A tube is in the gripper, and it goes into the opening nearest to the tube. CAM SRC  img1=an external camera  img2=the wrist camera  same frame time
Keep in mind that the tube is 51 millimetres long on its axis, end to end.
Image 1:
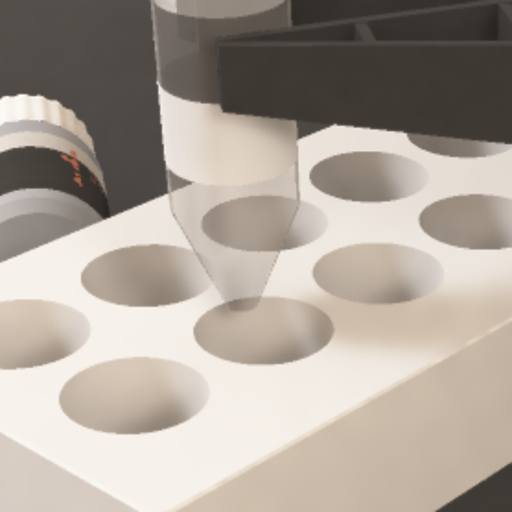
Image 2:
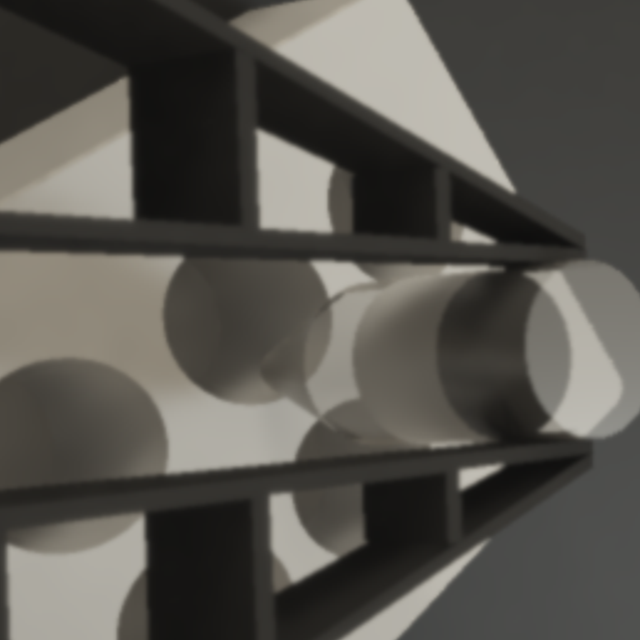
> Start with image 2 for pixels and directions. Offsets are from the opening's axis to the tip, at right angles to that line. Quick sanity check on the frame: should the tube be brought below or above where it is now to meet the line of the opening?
Above
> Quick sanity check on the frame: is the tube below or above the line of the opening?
Below
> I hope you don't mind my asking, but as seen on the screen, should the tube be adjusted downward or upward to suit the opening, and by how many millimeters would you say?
Upward, 6.5 mm
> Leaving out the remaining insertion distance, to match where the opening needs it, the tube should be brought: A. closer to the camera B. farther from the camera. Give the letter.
A
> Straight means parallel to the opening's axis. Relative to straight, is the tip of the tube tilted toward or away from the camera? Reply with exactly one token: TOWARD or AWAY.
TOWARD
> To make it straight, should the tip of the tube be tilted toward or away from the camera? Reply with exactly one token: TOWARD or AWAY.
AWAY
